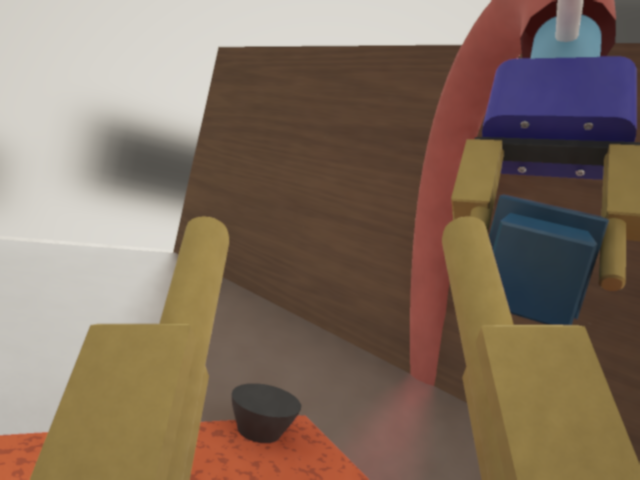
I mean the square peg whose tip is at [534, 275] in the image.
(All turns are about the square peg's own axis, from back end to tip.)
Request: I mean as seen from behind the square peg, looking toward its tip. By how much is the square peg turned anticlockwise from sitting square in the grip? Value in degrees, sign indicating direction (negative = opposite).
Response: 9

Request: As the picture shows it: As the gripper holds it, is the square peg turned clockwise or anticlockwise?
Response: Clockwise

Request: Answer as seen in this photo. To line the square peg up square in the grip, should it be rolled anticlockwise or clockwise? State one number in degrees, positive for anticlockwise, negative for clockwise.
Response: 9

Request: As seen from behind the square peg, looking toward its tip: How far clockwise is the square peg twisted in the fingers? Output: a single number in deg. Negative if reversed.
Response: -9
